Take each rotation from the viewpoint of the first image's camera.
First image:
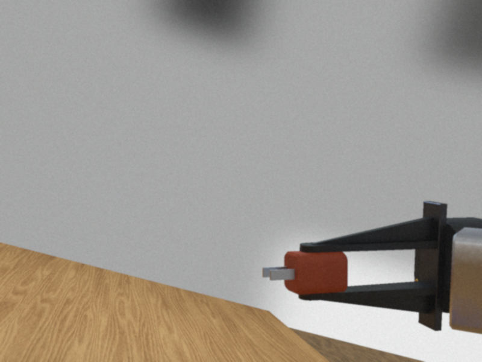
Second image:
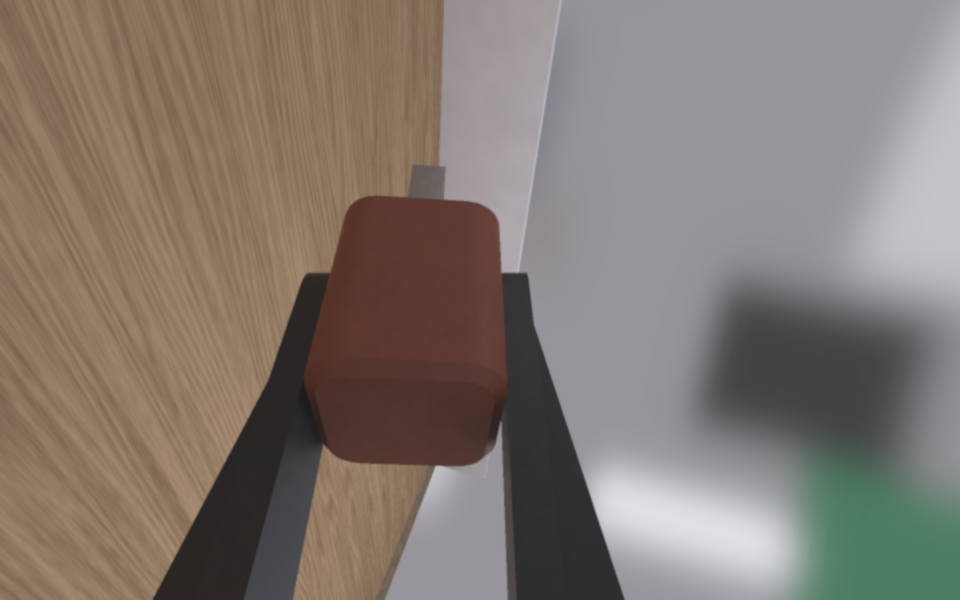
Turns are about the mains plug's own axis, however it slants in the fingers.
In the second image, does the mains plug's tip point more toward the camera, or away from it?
away
